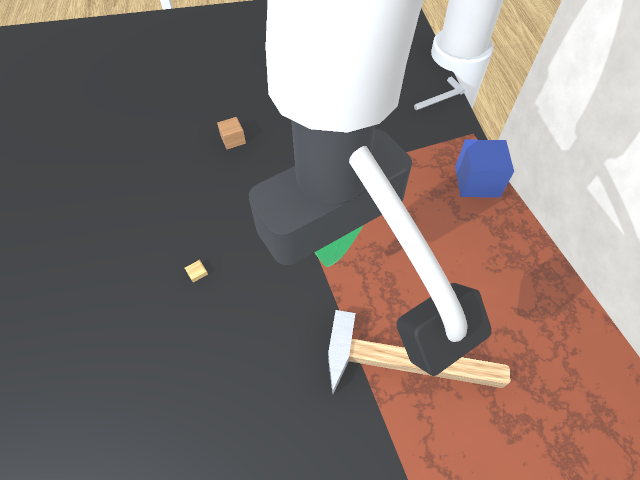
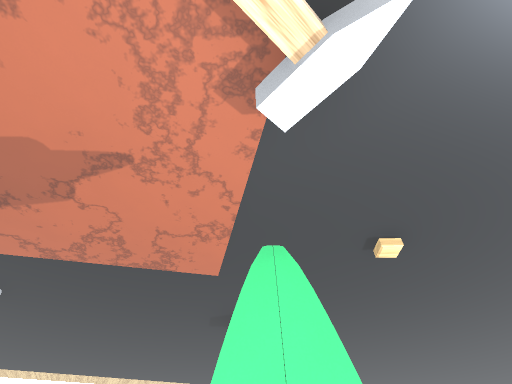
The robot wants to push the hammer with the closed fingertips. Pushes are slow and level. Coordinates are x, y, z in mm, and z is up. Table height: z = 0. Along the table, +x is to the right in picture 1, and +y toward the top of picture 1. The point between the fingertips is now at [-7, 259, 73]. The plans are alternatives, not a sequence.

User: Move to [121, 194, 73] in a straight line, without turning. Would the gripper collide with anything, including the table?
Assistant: No.

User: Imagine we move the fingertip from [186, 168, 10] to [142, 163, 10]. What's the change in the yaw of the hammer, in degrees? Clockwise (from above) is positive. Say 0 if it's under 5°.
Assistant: 0

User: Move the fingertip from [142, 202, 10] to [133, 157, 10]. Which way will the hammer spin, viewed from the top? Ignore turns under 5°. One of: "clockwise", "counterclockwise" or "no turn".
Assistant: clockwise

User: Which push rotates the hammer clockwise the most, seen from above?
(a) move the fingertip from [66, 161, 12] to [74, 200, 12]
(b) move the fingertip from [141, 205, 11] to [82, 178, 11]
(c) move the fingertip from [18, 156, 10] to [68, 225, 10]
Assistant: (b)

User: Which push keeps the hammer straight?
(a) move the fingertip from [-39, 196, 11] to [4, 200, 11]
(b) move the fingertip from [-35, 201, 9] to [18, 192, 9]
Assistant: (a)

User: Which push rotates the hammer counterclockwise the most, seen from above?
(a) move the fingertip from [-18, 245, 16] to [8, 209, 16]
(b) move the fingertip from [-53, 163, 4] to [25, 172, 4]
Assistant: (b)
